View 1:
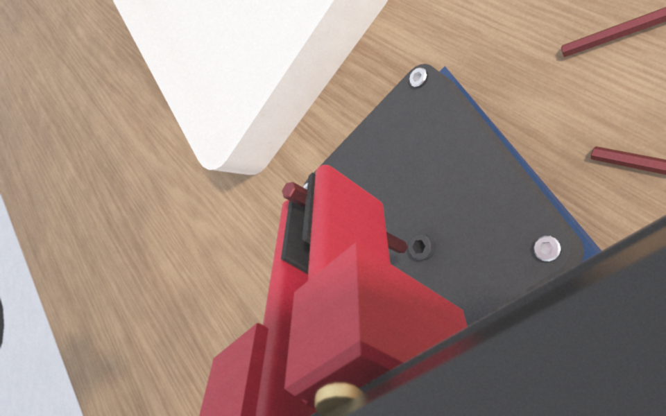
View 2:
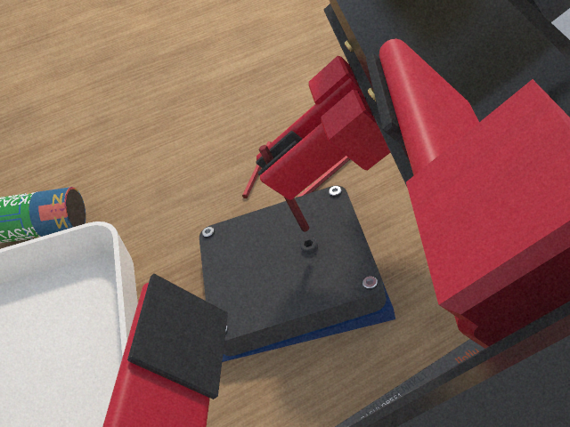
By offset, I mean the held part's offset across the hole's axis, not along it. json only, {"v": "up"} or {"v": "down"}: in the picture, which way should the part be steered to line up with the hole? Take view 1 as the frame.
{"v": "up"}
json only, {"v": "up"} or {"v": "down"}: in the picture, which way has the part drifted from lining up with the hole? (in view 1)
{"v": "down"}
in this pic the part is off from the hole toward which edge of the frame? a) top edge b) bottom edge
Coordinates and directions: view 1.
b
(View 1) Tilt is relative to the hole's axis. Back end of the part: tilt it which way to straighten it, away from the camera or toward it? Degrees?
Away from the camera, 2°
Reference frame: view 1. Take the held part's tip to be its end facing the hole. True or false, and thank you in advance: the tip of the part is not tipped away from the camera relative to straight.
False
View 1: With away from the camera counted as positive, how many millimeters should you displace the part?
1 mm
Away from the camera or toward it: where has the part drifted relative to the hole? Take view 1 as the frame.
Toward it
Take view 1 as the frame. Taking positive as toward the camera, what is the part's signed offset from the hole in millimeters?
+1 mm
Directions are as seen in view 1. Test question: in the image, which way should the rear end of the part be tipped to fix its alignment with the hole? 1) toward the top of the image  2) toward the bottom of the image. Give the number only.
2
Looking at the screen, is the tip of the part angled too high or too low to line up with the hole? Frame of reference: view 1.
Too low
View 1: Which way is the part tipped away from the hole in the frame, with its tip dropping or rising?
dropping
